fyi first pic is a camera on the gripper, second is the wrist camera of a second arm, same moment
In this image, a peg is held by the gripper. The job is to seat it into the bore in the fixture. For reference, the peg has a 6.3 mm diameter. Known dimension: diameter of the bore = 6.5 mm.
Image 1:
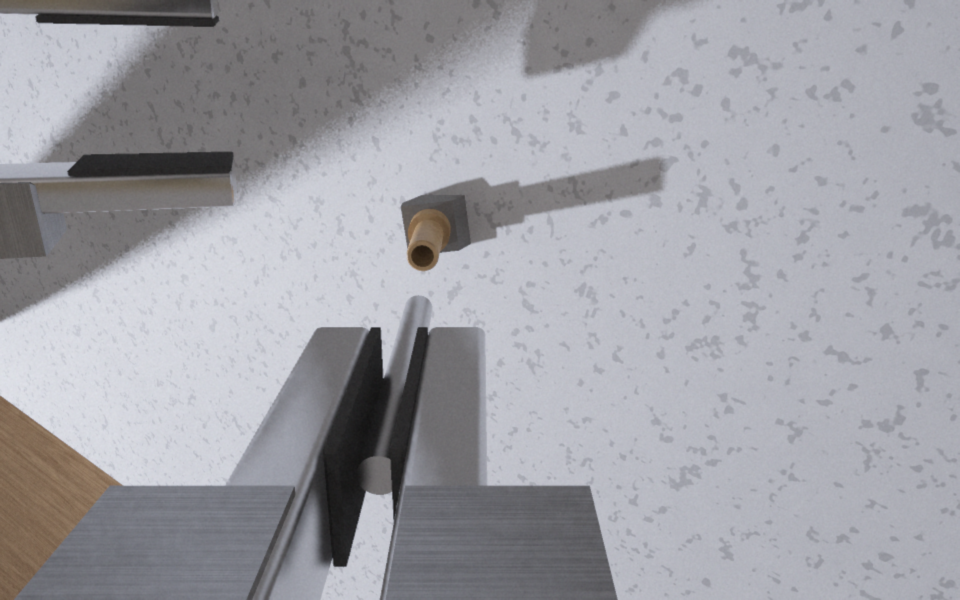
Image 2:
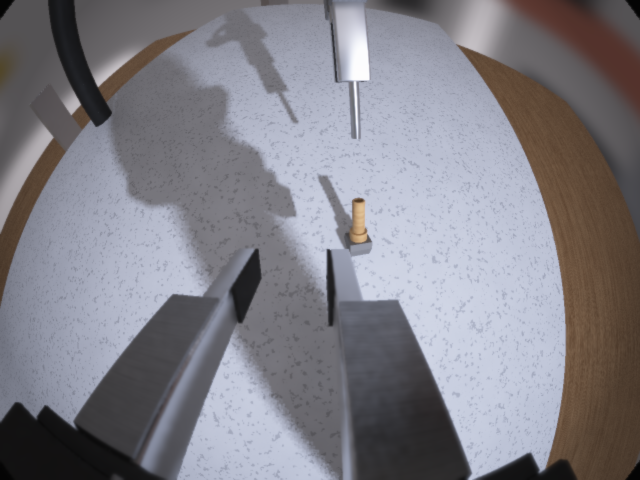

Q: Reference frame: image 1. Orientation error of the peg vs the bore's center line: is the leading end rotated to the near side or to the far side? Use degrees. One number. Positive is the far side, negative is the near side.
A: 0
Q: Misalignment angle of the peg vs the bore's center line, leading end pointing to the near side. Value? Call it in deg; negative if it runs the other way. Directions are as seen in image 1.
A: 0
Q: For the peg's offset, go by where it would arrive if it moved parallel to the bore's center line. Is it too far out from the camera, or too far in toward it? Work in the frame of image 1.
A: Too far in toward the camera, 1 mm.
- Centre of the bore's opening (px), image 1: x=422, y=256
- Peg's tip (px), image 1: x=418, y=308
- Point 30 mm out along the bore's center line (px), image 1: x=412, y=290
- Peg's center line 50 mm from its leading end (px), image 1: x=392, y=418
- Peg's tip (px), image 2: x=356, y=138
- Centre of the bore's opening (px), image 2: x=358, y=200
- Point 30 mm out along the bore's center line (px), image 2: x=358, y=158
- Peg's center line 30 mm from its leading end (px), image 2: x=354, y=91
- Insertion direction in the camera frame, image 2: [0.08, 0.81, 0.58]
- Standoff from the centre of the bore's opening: 43 mm
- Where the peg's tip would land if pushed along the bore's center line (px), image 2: x=357, y=198
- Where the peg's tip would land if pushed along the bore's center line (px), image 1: x=431, y=254
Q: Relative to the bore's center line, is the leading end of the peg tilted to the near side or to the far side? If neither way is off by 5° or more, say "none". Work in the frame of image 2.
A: none
